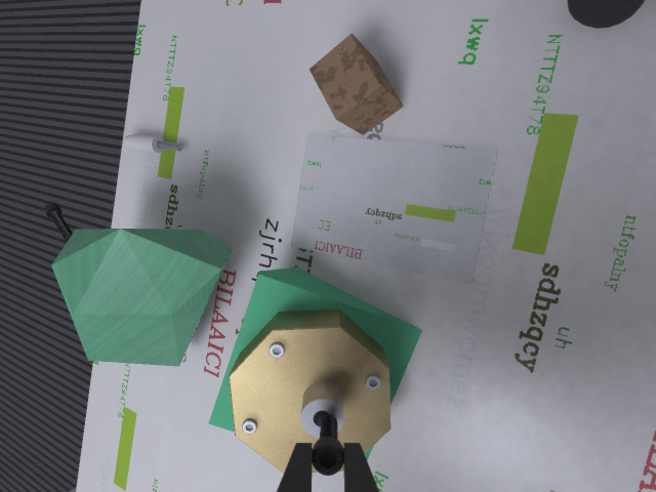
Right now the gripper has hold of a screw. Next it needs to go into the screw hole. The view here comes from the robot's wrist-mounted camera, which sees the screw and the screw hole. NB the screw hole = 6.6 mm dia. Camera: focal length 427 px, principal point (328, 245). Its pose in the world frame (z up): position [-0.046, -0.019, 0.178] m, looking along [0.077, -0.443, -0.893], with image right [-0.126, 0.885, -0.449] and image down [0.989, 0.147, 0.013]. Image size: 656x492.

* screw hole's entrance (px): (322, 418)
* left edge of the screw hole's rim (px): (313, 418)
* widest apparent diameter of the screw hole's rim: 19 px
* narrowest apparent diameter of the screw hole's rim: 17 px
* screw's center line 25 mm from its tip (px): (328, 452)
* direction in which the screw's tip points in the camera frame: [0.02, 0.06, 1.00]
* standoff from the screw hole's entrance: 0.1 cm
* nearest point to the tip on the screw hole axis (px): (322, 420)
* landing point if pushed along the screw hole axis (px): (329, 421)
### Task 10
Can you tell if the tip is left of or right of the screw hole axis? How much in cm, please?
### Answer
right, 0.2 cm
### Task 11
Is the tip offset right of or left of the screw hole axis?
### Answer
right
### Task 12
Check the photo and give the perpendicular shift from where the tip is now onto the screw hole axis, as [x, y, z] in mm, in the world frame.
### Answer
[-0.6, -2.2, 1.2]
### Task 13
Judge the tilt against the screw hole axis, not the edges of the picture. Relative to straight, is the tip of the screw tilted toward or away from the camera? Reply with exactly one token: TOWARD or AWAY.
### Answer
AWAY
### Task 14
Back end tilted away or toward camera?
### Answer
toward
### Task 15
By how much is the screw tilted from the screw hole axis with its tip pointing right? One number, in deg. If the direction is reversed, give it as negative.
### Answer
1
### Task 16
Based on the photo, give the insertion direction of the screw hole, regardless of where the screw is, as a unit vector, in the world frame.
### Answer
[-0.11, -0.46, -0.88]
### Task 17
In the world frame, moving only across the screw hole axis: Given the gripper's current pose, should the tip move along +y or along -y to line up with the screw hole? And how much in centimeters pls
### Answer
-y, 0.2 cm
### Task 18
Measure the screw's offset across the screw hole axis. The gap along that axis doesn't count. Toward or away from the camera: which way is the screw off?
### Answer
Away from the camera
